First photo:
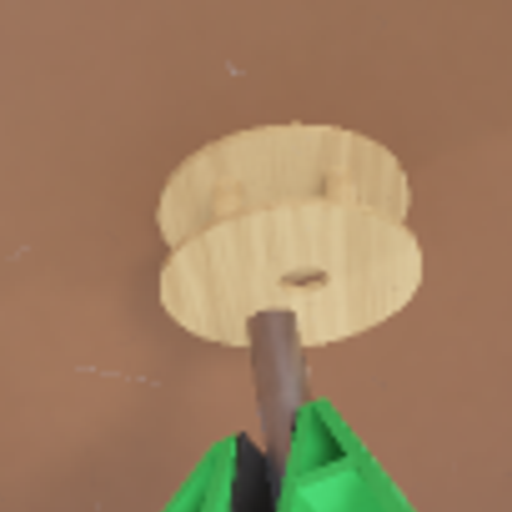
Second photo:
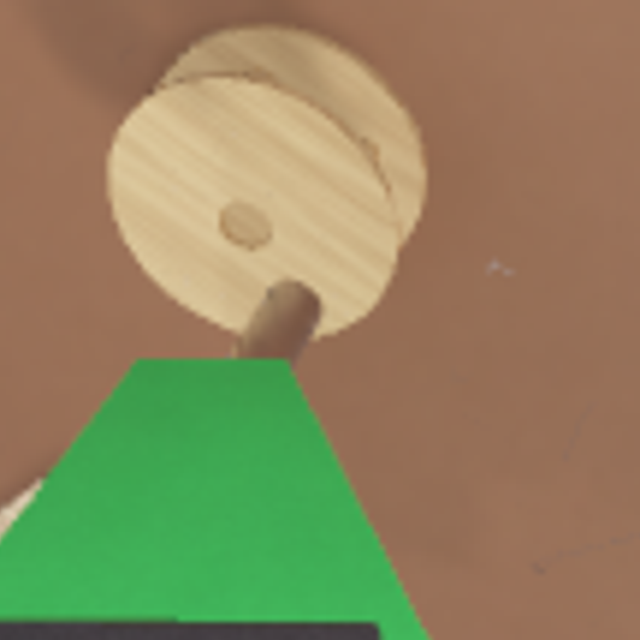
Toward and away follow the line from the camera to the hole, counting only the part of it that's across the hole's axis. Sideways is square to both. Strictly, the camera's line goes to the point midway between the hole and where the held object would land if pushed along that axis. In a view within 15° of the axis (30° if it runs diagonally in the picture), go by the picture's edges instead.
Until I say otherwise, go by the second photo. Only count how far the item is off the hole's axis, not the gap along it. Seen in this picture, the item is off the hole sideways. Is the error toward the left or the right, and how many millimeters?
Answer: Toward the right, 10.0 mm

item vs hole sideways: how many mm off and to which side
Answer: 10.0 mm, right

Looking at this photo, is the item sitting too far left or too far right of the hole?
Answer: It's sitting too far right.
